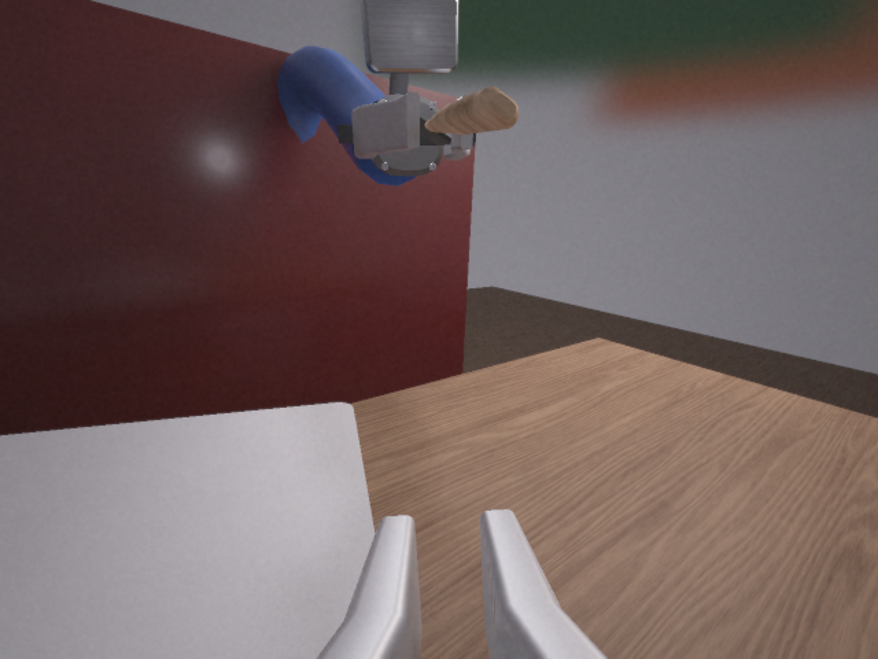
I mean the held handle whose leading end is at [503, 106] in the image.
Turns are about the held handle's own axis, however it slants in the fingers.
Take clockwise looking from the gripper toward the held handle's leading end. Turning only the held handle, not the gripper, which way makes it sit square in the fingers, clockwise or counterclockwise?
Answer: clockwise

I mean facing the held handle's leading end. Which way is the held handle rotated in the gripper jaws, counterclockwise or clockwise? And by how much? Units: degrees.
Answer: clockwise, 28.8°

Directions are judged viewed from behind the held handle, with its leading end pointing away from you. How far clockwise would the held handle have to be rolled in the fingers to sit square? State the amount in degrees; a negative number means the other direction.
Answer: 28.8
